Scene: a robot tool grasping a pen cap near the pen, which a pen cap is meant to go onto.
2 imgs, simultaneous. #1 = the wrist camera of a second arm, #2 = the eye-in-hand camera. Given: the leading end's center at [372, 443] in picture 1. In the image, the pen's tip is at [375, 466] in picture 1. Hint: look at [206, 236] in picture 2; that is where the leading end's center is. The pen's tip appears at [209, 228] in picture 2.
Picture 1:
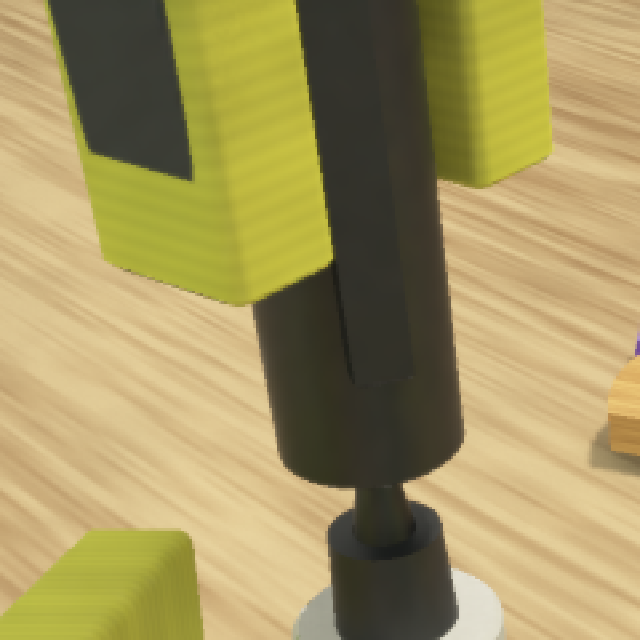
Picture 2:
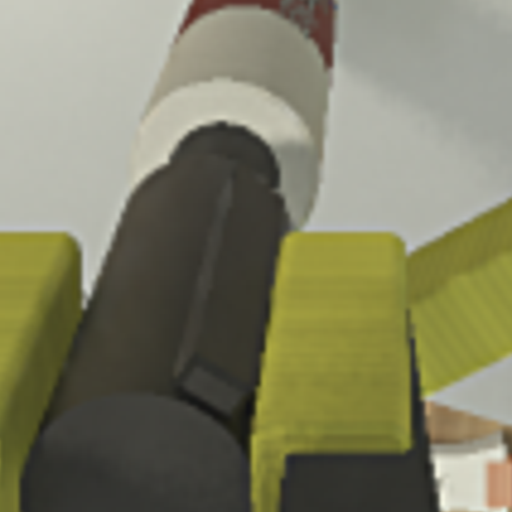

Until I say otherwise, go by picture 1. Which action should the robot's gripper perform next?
It's lined up and straight, so slide it straight on.

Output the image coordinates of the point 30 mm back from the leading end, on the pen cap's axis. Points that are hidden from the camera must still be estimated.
[313, 39]

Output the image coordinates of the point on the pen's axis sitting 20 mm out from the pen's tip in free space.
[338, 214]

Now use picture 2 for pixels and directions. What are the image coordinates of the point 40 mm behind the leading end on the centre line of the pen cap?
[150, 458]

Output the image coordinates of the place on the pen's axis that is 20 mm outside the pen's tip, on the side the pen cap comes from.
[186, 321]

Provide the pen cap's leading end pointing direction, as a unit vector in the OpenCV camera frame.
[0.00, -0.37, 0.93]

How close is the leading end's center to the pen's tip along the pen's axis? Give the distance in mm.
2.0 mm

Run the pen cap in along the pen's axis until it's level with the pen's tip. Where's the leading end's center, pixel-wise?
[209, 228]

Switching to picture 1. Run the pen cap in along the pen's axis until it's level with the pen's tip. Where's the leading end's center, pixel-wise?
[376, 466]

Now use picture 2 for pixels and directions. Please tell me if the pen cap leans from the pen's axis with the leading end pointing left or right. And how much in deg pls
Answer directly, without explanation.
0°
